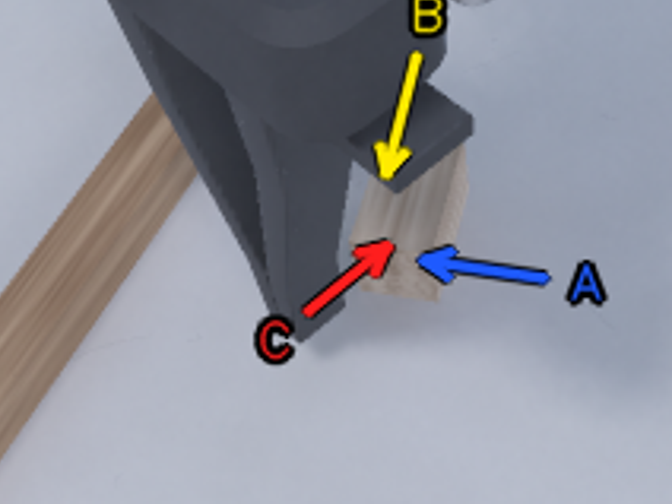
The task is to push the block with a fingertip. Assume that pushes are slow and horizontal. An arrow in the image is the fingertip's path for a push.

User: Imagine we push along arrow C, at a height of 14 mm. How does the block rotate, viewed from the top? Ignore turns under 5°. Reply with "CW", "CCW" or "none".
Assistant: none
